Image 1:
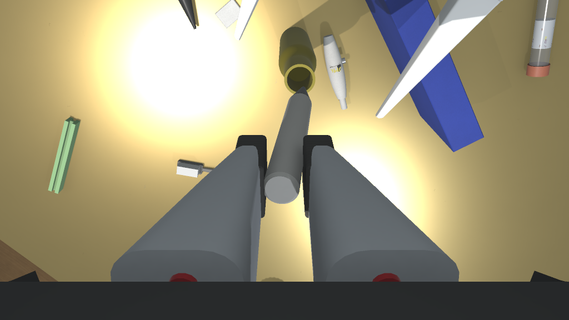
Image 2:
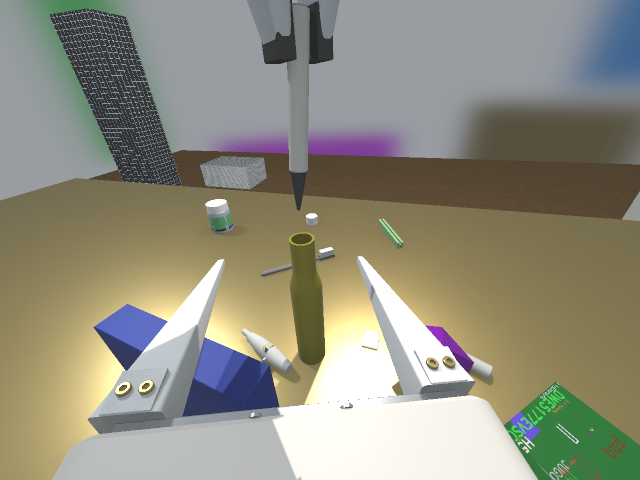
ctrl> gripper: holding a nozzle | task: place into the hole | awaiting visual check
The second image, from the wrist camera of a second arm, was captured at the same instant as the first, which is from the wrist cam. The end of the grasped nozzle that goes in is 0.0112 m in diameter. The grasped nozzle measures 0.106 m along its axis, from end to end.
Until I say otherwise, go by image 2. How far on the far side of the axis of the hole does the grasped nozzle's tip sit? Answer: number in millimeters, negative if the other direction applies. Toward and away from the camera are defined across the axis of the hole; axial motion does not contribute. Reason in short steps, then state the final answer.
Image 2: tip at x=298, y=210, hole at x=301, y=238
Image 1: tip at x=303, y=88, hole at x=299, y=79
Let g be the gap along the axis, d the offset away from image 2's camera, and s the offset to the right in image 2
s ≈ -0.4 mm
In image 2 it looks 19.5 mm out along the axis: 0.86 g + 0.51 d = 19.5
In image 1 it looks 4.8 mm out along the axis: 0.25 g + 0.77 d - 0.58 s = 4.8
Solving: g = 23.7 mm, d = -1.8 mm
=> -1.8
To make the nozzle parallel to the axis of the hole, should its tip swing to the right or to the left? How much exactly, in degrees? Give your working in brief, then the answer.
Tip at x=298, y=210
50 mm back along its center line: x=298, y=129
If it were straight, that would be at x=291, y=130
The difference has a component of 7.2 px to the right
At about 1.72 px/mm, that's 7.2 / 1.72 = 4.2 mm
Its rear end leans asin(4.2 / 50) = 5° that way, so its tip points to the left
=> 5° right
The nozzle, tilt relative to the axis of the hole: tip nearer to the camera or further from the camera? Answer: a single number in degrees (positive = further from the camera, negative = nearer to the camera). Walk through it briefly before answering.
If it were straight, the nozzle would be seen about 66° from end-on
It's seen about 70° from end-on
Its rear end leans 70 - 66 = 4° further from the camera, so its tip points nearer to the camera
=> -4
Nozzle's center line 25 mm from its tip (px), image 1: x=299, y=103
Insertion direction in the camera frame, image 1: [0.00, -0.44, 0.90]
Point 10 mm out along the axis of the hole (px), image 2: x=300, y=226
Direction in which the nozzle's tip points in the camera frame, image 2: [-0.04, 0.89, 0.45]
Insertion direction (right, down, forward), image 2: [0.04, 0.85, 0.52]
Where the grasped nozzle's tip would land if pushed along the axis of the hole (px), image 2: x=301, y=239
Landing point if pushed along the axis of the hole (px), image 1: x=301, y=77
